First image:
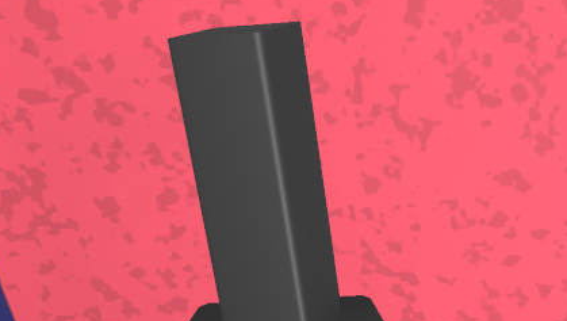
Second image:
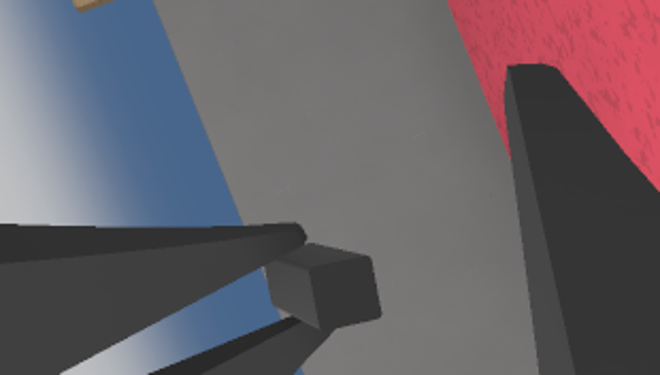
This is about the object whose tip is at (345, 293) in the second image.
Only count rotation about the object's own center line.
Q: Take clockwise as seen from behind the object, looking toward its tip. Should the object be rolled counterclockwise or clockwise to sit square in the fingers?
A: clockwise
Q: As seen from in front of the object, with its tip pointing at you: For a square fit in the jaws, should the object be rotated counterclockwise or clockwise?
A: counterclockwise
